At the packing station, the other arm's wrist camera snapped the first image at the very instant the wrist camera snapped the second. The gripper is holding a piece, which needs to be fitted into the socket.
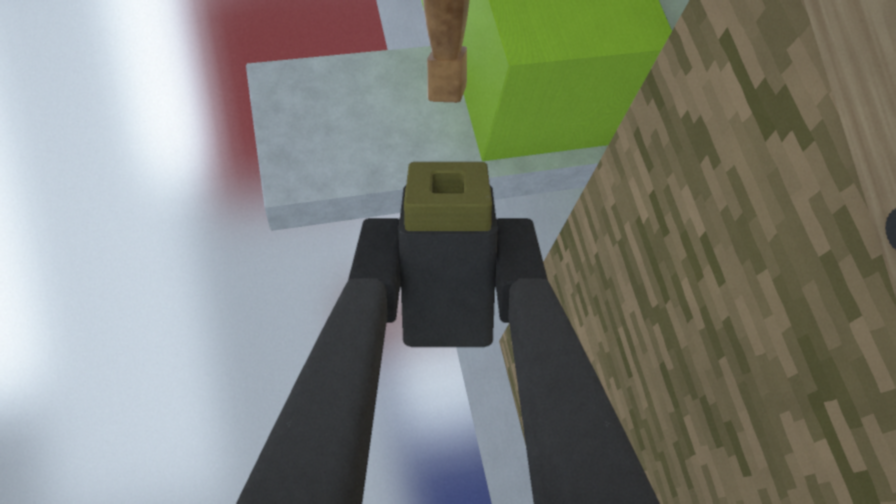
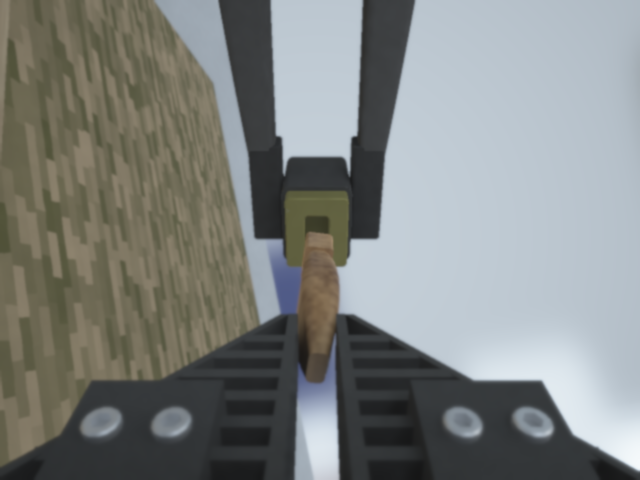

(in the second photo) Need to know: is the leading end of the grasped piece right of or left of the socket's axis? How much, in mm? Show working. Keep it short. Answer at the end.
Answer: Tip at (316, 251), socket at (316, 234)
Gap along the axis ≈ 23.6 mm
Pushed straight in, it lands at (316, 215)
Its miss has a component of 0.2 px right
Scale that way ≈ 3.18 px/mm
Offset = 0.2 / 3.18 = 0.1 mm
So: 0.1 mm right
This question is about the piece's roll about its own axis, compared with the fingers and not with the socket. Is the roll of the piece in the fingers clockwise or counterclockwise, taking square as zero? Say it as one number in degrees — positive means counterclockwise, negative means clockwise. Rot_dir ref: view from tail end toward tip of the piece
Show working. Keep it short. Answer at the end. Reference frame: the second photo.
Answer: Across its tip, its midline runs from (304, 249) to (329, 252)
Square in the fingers, that would run from (304, 251) to (329, 251)
So it's rolled about 8° clockwise
So: -8
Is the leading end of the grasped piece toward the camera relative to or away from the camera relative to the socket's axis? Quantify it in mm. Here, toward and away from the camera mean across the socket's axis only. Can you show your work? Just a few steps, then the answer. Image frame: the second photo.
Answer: The second photo: tip at (316, 251), socket at (316, 234)
The first photo: tip at (447, 93), socket at (448, 181)
Let g be the gap along the axis, d the offset away from the second photo's camera, and s the offset to the right in the second photo
s ≈ 0.1 mm
In the second photo it looks 4.6 mm out along the axis: 0.44 g + 0.9 d = 4.6
In the first photo it looks 18.7 mm out along the axis: 0.9 g + 0.43 d = 18.7
Solving: g = 23.9 mm, d = -6.6 mm
So: 6.6 mm toward
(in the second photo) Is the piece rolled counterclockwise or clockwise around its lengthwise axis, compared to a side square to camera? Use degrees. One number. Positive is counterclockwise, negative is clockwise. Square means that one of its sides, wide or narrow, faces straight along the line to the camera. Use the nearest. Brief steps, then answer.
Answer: Across its tip, its midline runs from (304, 249) to (329, 252)
Square to the camera, that would run from (304, 251) to (329, 251)
So it's rolled about 8° clockwise
So: -8
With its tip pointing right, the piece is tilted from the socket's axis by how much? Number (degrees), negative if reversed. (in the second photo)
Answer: 0
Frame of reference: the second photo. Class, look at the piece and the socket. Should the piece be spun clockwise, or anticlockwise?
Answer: anticlockwise
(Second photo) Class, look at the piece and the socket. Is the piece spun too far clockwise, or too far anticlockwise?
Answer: clockwise
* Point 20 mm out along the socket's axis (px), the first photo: (448, 100)
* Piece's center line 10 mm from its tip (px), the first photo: (447, 46)
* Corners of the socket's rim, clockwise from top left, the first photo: (432, 171), (463, 171), (464, 192), (431, 192)
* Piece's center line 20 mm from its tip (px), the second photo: (316, 291)
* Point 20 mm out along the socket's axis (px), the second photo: (316, 265)
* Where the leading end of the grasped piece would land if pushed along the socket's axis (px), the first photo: (447, 193)
